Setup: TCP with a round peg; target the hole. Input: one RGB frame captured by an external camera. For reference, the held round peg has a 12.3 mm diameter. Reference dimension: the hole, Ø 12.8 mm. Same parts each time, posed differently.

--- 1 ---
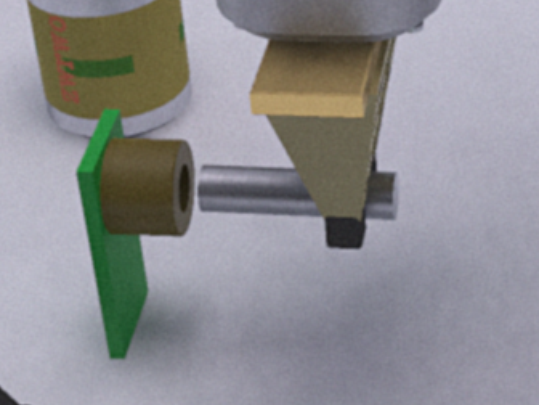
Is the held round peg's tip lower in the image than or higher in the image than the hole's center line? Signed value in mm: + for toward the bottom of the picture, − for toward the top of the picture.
-0.2
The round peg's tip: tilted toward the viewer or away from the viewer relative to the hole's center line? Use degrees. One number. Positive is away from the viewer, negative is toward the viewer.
1
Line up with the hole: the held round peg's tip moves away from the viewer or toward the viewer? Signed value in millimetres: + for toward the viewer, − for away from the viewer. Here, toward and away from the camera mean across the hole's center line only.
-0.1
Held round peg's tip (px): (203, 188)
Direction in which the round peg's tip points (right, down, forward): [-0.98, -0.04, 0.18]

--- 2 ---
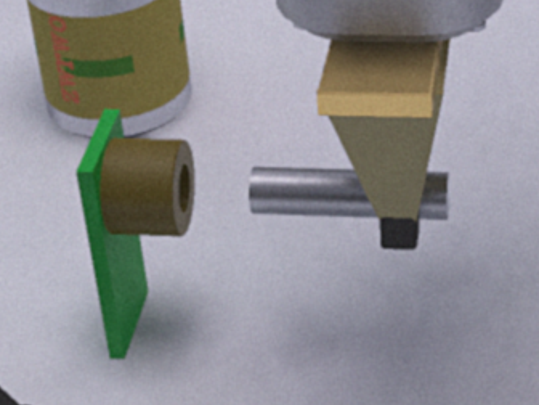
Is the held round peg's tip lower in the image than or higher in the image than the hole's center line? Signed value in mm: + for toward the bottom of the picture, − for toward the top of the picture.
0.0
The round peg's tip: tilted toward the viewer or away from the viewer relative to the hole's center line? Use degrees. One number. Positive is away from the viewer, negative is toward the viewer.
0
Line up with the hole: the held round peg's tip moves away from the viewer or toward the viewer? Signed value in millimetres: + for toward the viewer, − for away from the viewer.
0.0
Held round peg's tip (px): (253, 190)
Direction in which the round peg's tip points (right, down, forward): [-0.99, -0.03, 0.17]

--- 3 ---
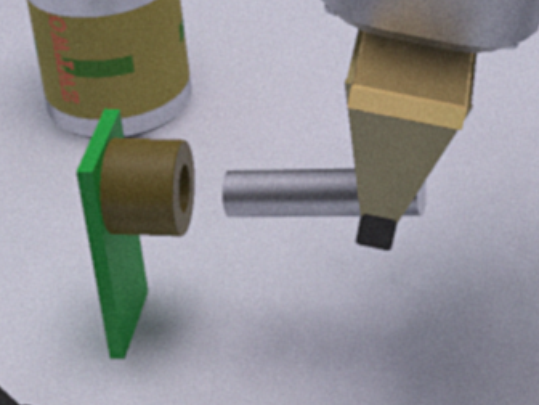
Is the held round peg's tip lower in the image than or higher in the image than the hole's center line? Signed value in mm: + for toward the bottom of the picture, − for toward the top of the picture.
1.1
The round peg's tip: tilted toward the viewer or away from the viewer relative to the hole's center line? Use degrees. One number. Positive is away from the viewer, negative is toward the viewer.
6
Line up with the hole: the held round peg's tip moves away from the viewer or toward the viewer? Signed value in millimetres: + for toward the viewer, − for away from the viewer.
-1.6
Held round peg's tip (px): (229, 193)
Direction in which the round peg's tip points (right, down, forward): [-0.96, 0.02, 0.27]

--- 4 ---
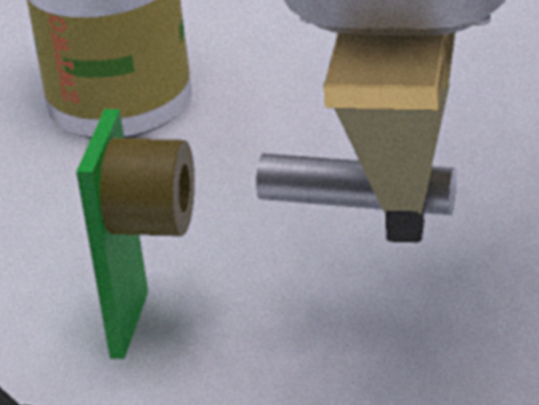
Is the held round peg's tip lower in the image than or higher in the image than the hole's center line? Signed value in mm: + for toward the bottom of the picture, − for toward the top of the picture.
-3.7
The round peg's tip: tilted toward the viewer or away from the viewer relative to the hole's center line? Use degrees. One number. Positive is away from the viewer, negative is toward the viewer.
4
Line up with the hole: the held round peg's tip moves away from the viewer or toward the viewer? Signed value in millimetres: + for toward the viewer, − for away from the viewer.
5.6
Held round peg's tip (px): (262, 176)
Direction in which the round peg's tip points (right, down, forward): [-0.97, -0.07, 0.24]

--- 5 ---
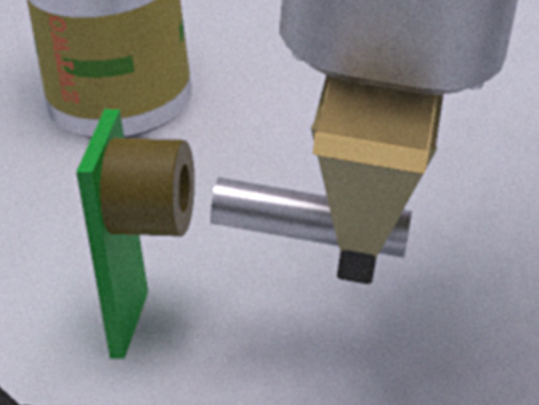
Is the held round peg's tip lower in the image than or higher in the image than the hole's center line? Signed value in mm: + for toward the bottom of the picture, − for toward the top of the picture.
2.9
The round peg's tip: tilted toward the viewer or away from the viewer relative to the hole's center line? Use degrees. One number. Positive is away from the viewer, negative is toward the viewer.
-6
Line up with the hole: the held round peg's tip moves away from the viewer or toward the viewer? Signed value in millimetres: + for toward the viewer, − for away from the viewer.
-3.8
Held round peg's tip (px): (214, 200)
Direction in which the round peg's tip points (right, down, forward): [-0.98, -0.17, 0.07]

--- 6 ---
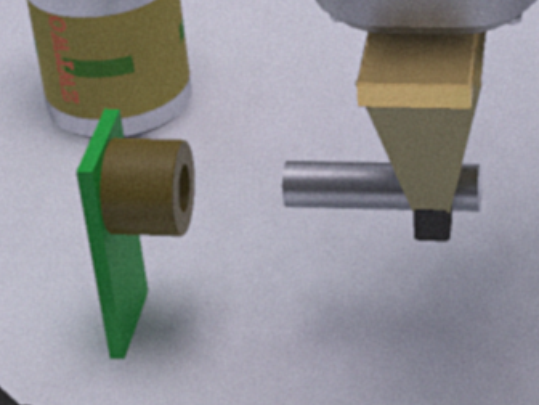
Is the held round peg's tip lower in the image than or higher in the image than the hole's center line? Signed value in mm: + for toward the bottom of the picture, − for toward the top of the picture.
-1.9
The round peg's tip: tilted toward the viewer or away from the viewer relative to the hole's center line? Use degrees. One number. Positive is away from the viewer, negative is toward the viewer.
2
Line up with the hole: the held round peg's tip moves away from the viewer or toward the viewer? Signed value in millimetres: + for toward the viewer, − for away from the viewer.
5.8
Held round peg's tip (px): (286, 184)
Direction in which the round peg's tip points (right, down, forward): [-0.98, -0.02, 0.21]

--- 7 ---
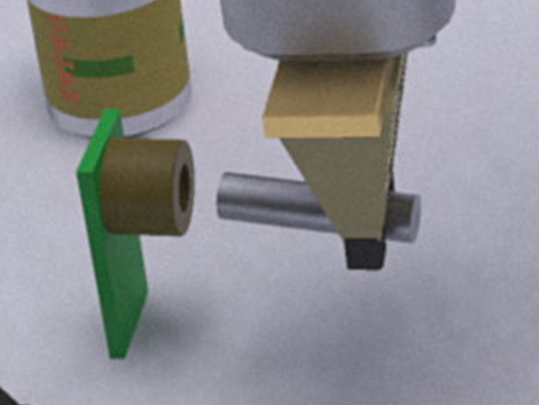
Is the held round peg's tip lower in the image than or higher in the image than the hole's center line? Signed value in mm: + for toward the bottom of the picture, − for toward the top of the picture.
1.6
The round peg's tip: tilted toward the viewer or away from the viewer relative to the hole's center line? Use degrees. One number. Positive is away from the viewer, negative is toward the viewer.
6
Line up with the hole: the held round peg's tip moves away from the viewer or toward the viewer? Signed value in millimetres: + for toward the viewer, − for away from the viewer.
-3.5
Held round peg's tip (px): (224, 195)
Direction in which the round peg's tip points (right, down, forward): [-0.96, -0.11, 0.27]

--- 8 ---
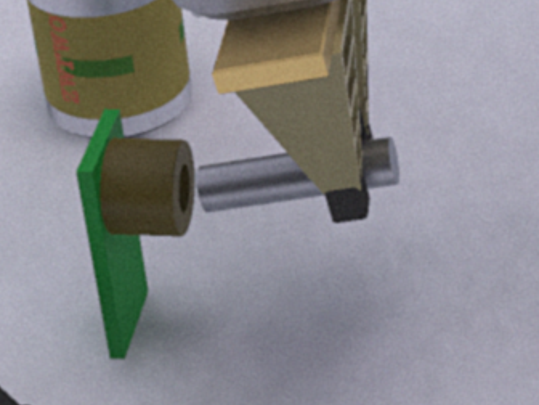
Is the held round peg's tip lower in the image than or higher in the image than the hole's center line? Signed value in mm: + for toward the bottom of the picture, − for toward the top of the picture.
0.1
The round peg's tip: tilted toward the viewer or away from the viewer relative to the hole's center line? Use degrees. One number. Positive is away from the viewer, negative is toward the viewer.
4
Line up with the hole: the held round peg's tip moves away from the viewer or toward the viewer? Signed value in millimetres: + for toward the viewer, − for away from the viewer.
-1.8
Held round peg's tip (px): (204, 189)
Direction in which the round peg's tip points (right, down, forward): [-0.96, 0.15, 0.23]
